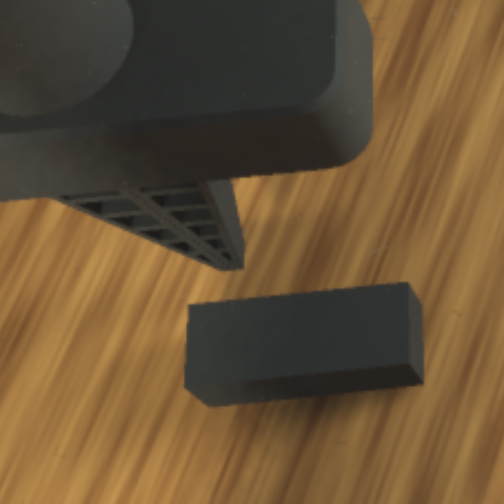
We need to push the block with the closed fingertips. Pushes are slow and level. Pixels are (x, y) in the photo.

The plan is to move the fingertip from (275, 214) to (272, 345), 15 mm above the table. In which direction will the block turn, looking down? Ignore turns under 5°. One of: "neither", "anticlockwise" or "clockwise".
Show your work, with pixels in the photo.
In the photo, it goes mostly down.
The center of mass is at (307, 345). Projected to the push's height, it's at (304, 341).
The push's line passes left of the center of mass.
Pushing down, left of the center of mass, turns it counterclockwise.
Answer: anticlockwise
